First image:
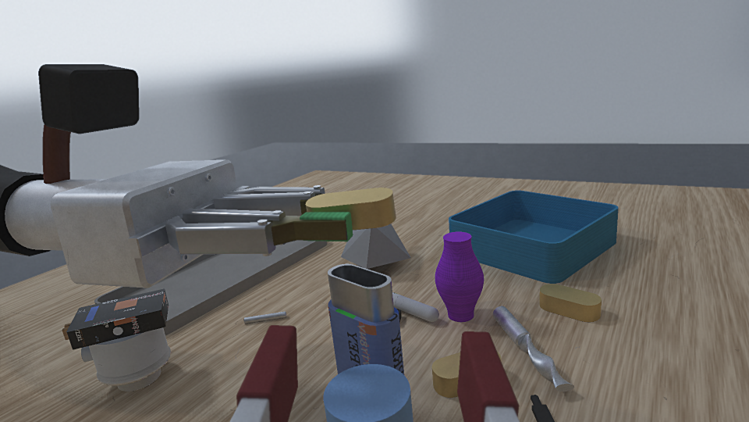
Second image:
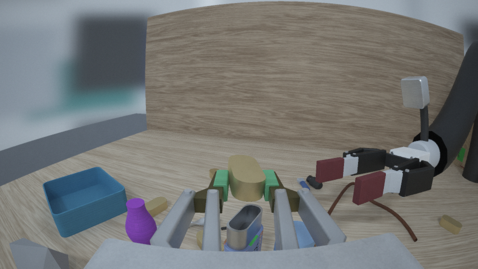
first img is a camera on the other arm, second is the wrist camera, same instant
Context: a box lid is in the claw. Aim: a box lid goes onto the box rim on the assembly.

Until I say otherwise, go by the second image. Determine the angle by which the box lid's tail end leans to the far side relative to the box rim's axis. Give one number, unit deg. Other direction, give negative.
-2

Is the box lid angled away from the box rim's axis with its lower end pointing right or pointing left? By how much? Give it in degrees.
left, 4°

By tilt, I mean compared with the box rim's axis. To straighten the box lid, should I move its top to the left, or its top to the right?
Top to the left

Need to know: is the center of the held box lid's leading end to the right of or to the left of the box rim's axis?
left

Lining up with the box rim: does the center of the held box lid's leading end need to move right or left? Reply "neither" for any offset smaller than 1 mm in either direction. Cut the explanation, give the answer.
right

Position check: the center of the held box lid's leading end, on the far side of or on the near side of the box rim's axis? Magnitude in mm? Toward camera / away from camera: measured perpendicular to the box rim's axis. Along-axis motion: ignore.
near side, 0.4 mm

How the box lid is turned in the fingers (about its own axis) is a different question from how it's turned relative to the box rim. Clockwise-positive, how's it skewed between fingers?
-9°

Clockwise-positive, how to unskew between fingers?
+9°

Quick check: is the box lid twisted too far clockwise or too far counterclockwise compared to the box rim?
counterclockwise
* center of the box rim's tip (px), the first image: [358, 275]
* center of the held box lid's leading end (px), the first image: [353, 222]
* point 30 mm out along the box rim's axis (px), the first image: [352, 223]
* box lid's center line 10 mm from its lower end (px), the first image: [350, 205]
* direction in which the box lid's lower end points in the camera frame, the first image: [0.14, 0.93, 0.35]
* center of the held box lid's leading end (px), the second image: [243, 184]
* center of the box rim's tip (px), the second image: [245, 216]
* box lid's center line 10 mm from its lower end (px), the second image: [245, 172]
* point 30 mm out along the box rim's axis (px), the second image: [247, 184]
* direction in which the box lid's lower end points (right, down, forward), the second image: [-0.10, 0.96, 0.27]
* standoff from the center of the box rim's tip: 29.7 mm
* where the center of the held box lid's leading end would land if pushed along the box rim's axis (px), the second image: [242, 216]
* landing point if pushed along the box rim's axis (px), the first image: [359, 273]

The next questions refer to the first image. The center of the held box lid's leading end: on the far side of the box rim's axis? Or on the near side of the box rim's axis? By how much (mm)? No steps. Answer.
far side, 2.7 mm

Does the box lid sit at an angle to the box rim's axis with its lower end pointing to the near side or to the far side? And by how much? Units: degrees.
far side, 3°
